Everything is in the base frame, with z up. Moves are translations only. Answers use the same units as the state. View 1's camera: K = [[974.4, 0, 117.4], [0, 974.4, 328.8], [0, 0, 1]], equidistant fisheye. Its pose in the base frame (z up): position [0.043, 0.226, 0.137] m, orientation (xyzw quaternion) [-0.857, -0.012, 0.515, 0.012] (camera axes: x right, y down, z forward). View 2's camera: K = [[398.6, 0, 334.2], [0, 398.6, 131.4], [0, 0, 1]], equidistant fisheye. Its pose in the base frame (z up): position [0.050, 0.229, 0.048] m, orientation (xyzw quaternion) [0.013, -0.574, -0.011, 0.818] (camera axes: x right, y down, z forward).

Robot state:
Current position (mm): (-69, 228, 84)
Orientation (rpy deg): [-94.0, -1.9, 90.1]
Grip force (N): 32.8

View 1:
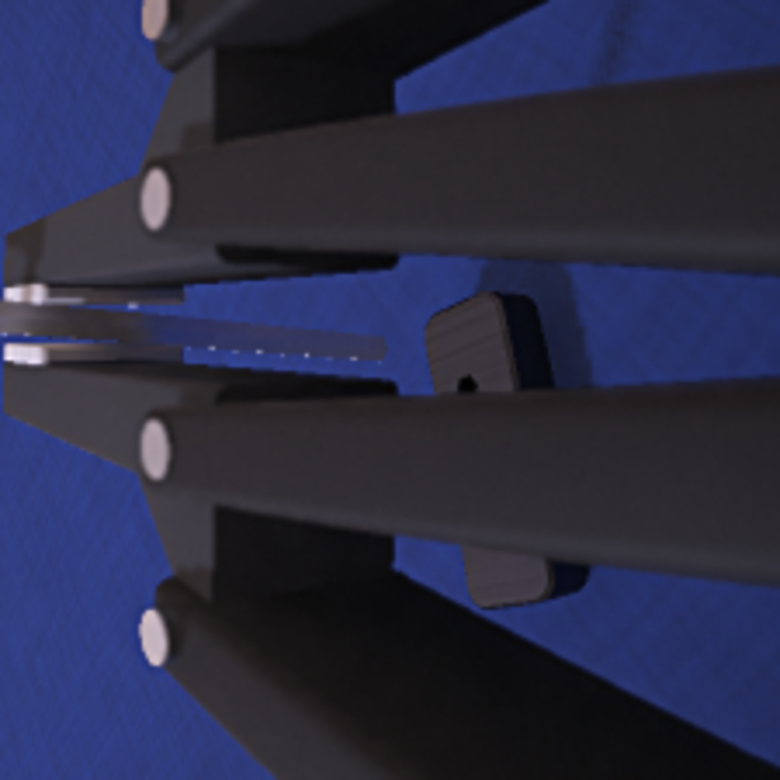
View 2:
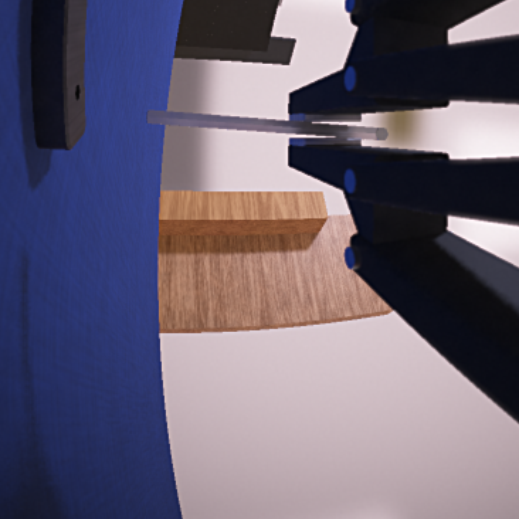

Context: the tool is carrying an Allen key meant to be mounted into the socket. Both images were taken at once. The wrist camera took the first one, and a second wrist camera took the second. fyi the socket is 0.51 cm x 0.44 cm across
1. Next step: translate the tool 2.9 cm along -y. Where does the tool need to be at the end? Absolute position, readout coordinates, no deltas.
(-69, 199, 84)
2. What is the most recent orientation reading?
[-94.0, -1.9, 90.1]
